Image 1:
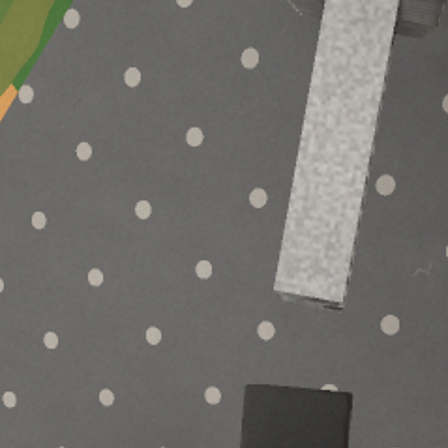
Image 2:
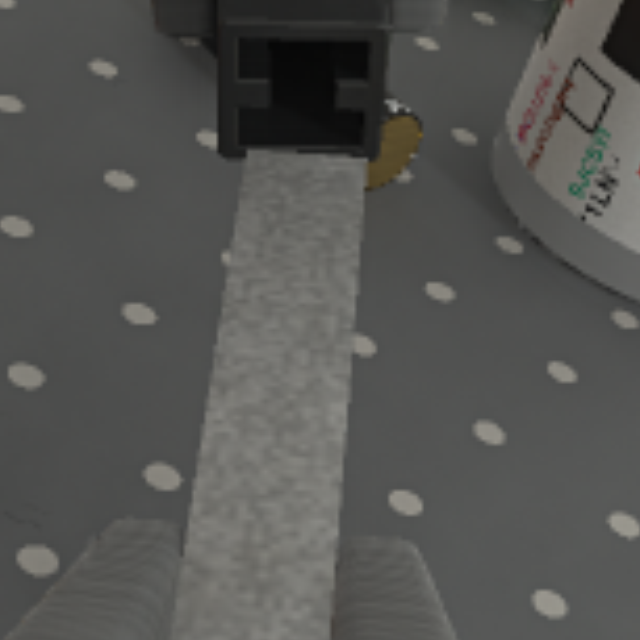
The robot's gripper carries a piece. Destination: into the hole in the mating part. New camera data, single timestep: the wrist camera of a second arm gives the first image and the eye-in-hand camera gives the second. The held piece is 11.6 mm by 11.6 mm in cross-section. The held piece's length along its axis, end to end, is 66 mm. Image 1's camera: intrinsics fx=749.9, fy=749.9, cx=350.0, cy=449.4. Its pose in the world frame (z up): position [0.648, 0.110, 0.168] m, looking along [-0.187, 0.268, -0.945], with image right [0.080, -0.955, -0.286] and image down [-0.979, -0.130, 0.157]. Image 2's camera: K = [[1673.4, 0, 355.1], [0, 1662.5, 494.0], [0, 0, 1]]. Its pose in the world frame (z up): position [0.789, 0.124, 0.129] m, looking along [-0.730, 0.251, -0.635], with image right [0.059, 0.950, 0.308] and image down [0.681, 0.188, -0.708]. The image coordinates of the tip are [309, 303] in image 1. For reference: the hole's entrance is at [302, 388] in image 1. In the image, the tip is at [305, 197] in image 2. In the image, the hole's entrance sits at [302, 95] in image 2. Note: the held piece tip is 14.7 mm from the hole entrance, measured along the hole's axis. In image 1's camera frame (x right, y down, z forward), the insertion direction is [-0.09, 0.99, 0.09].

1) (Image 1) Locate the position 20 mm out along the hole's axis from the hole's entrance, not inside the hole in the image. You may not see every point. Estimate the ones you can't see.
[312, 271]
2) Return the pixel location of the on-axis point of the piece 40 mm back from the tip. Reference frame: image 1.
[353, 67]
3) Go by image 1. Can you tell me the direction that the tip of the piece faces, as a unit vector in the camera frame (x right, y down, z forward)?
[-0.19, 0.98, 0.09]
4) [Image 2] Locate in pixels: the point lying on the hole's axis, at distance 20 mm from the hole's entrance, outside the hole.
[307, 218]
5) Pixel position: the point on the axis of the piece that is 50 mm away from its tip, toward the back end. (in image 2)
[260, 591]
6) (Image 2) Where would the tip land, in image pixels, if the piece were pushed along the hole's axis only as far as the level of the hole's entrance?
[301, 109]
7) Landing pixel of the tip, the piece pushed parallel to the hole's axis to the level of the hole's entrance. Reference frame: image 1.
[302, 388]
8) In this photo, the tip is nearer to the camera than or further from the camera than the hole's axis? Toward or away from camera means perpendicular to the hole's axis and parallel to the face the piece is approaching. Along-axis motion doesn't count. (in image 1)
further
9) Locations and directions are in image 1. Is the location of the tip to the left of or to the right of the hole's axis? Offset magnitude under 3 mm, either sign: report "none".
none
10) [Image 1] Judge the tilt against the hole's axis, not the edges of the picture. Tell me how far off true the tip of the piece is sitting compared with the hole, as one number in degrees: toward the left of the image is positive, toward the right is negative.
6°
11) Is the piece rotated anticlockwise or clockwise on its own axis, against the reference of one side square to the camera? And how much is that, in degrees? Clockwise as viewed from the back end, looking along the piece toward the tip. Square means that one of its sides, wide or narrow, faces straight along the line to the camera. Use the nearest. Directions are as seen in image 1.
clockwise, 5 degrees
